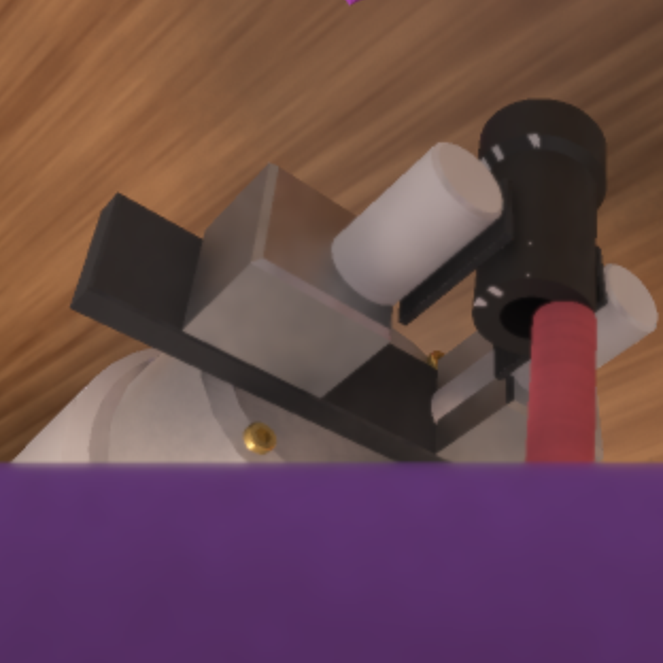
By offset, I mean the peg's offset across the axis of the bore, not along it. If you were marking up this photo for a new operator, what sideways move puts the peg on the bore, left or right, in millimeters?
Left, 4.5 mm
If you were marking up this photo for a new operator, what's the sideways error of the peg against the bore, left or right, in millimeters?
Right, 4.5 mm
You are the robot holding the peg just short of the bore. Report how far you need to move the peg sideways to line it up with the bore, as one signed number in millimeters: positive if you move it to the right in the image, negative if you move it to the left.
-4.5 mm
